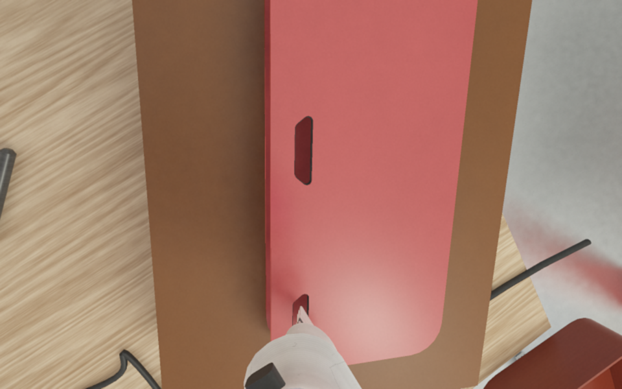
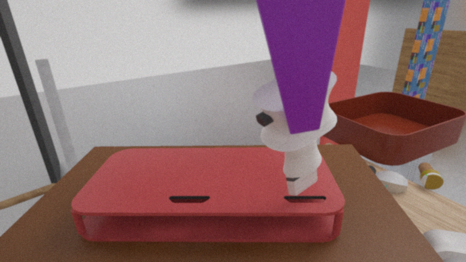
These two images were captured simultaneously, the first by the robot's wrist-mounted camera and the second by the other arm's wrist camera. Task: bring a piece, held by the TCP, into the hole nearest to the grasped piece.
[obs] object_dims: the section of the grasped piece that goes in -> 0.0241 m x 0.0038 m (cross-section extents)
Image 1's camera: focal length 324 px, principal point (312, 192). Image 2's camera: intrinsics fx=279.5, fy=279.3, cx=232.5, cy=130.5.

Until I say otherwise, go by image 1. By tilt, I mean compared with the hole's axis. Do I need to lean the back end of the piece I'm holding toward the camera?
No.
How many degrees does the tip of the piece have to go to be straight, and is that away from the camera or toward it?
15°, toward the camera
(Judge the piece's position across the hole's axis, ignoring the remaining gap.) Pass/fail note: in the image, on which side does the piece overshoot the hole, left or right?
Right
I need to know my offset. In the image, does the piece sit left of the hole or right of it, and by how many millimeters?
Right of it, 4 mm
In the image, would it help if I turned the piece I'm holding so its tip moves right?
No
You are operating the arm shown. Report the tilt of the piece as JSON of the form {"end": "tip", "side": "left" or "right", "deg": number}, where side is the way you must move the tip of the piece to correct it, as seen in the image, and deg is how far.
{"end": "tip", "side": "left", "deg": 9}
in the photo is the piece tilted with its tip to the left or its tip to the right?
right
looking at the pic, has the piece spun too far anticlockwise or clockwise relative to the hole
anticlockwise
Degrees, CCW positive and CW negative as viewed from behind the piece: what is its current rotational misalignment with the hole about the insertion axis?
32°
